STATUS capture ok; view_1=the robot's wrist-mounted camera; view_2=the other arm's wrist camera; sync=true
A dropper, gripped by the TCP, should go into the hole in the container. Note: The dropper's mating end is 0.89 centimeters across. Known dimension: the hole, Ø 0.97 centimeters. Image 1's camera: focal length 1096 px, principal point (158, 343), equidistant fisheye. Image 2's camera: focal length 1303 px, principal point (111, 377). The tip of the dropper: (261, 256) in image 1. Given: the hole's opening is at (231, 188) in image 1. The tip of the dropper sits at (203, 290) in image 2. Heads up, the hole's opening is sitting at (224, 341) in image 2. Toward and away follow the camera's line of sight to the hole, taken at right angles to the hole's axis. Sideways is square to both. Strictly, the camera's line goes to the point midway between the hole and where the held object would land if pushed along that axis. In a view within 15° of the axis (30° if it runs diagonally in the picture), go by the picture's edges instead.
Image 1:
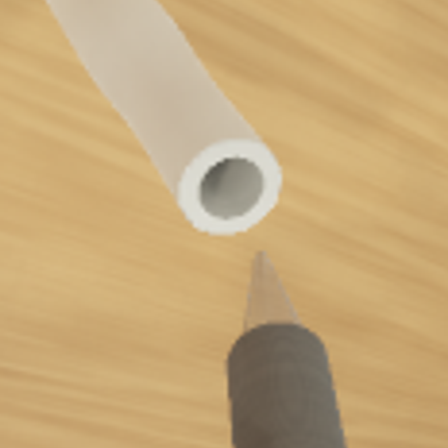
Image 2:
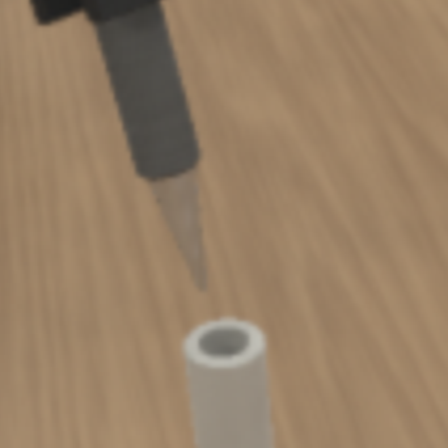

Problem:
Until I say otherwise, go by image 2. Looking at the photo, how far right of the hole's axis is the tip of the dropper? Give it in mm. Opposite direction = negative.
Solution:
-2.7

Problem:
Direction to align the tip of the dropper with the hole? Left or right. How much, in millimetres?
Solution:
2.7 mm right

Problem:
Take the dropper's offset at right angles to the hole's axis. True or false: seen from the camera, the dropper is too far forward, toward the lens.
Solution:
True

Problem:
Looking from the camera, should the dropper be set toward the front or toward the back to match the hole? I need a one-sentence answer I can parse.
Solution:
It should be set toward the back.

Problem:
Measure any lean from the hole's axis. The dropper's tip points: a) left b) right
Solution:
b

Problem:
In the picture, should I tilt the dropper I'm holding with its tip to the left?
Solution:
Yes

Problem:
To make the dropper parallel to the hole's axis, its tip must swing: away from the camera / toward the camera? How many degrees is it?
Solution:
12.4° away

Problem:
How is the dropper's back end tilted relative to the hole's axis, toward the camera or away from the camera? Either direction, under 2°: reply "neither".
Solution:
away
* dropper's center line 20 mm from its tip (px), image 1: (274, 345)
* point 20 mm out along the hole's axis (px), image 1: (282, 261)
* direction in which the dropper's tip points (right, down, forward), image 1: [0.00, -0.58, 0.81]
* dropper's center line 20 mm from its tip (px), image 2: (174, 184)
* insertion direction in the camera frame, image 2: [0.13, 0.79, 0.60]
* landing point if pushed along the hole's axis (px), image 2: (209, 349)
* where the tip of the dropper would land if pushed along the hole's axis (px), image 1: (229, 209)

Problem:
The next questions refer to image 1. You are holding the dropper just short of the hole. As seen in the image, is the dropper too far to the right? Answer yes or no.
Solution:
No
